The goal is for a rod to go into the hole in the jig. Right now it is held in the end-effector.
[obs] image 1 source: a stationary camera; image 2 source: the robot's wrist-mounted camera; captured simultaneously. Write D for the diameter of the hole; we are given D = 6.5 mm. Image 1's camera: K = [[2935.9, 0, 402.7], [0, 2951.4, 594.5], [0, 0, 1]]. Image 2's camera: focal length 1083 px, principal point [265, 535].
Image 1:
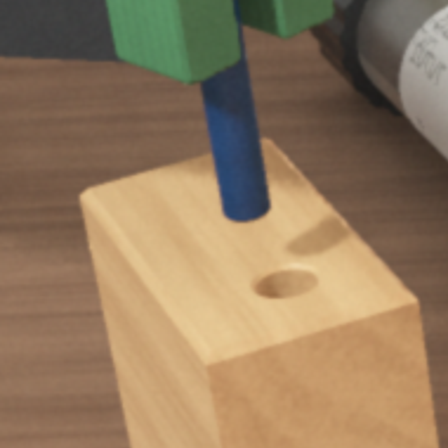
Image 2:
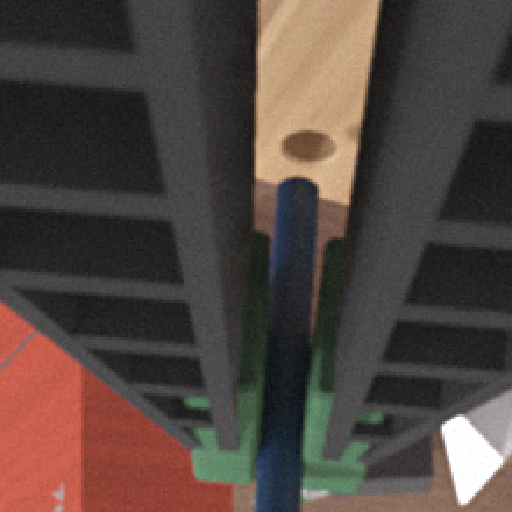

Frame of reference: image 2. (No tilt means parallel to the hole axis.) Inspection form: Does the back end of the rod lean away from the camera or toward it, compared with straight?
The back end leans 2° toward the camera.
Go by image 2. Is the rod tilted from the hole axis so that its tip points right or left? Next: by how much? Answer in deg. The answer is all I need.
1° left
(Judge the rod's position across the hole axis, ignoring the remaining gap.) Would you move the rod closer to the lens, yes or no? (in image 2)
No
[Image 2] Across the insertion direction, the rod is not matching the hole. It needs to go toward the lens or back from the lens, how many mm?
Back from the lens, 3 mm.
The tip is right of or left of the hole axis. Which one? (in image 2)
left
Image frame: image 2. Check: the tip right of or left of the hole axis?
left
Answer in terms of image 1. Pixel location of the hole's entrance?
[286, 280]
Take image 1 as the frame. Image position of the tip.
[247, 213]
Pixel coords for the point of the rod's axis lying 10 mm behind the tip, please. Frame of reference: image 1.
[232, 121]
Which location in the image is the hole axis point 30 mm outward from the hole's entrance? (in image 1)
[240, 4]
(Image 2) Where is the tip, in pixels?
[298, 186]
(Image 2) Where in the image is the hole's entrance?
[310, 149]
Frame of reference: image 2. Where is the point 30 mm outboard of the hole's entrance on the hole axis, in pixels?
[290, 380]
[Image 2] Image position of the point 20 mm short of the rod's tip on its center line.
[288, 342]
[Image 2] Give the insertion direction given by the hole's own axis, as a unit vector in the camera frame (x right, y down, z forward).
[0.09, -0.97, 0.24]
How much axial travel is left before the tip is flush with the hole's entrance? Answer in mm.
7 mm
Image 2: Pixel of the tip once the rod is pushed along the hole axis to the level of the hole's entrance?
[303, 132]
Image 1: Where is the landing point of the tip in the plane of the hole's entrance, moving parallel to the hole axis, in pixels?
[258, 276]
